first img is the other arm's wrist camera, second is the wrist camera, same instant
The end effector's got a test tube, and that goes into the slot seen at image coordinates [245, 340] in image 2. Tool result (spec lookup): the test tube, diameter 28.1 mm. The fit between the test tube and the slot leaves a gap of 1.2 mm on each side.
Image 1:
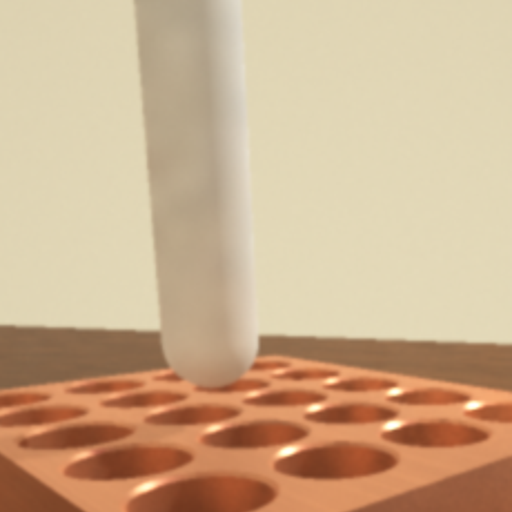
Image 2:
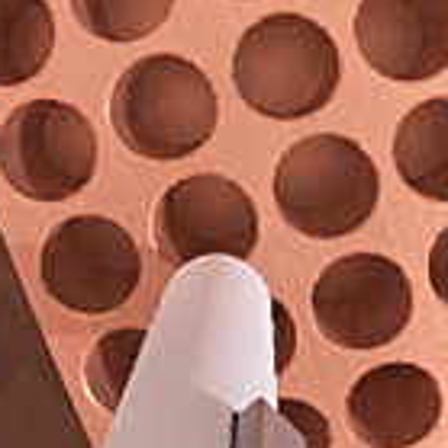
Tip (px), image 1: [213, 386]
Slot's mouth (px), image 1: [254, 433]
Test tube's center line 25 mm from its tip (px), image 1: [208, 302]
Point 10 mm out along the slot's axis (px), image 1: [252, 398]
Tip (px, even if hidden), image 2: [219, 293]
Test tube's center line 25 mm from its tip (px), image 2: [214, 321]
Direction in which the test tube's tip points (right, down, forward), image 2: [0.00, -0.25, 0.97]
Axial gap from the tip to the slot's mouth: 1.13 cm
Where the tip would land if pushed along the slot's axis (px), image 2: [220, 282]
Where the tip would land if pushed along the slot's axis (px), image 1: [216, 422]
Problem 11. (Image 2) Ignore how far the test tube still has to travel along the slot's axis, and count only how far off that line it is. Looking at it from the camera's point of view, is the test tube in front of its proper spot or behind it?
front
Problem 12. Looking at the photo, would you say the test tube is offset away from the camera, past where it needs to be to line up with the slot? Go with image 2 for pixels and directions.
No
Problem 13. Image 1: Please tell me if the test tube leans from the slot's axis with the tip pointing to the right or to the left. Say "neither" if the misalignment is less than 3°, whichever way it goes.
neither
